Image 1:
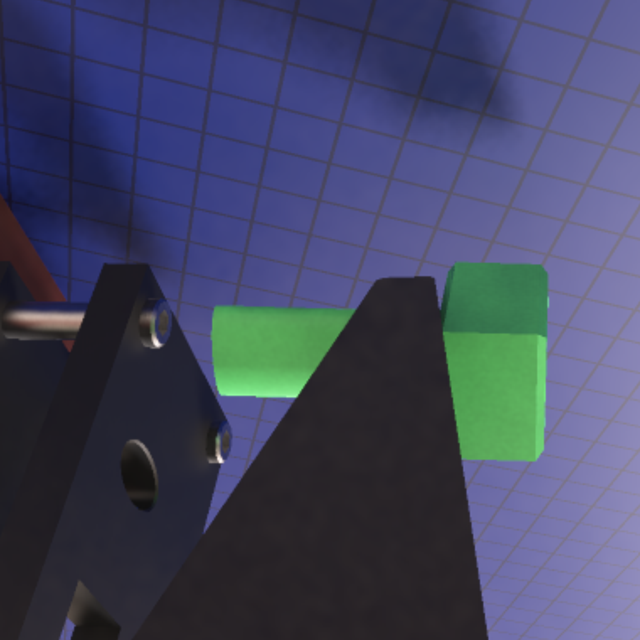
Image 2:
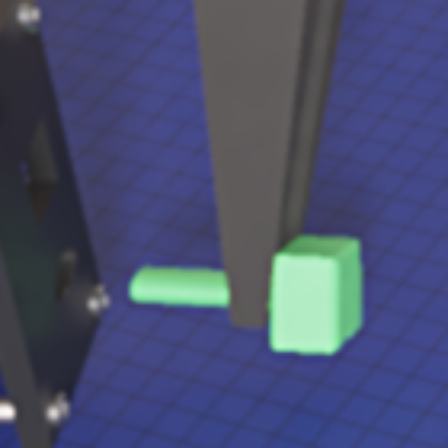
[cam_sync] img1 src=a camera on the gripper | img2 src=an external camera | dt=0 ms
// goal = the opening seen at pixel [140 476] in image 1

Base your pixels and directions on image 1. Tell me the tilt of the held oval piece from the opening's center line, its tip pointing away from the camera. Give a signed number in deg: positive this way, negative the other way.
-4
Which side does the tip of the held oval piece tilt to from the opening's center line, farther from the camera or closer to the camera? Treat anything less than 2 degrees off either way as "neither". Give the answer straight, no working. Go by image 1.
Closer
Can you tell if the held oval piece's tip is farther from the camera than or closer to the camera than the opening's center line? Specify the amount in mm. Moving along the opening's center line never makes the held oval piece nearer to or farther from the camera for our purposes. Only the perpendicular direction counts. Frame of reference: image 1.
Closer, 4.3 mm
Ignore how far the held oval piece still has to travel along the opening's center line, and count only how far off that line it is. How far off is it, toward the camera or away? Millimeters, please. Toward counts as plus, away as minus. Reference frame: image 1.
+4.3 mm
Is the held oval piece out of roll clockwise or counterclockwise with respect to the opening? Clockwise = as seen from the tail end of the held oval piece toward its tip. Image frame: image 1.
Clockwise
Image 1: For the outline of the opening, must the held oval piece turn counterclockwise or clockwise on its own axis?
Counterclockwise
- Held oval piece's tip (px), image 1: x=219, y=350
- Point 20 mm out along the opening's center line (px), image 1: x=292, y=481
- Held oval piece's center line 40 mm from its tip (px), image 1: x=531, y=359
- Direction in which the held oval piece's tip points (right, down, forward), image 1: [-1.00, -0.03, 0.01]
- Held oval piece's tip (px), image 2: x=142, y=283
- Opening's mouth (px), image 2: x=65, y=273
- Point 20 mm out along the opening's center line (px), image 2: x=165, y=272
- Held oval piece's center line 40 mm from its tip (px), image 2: x=339, y=294
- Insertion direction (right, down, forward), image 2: [-0.98, 0.03, 0.21]
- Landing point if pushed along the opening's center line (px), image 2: x=91, y=284
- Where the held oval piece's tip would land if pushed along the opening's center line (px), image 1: x=139, y=348
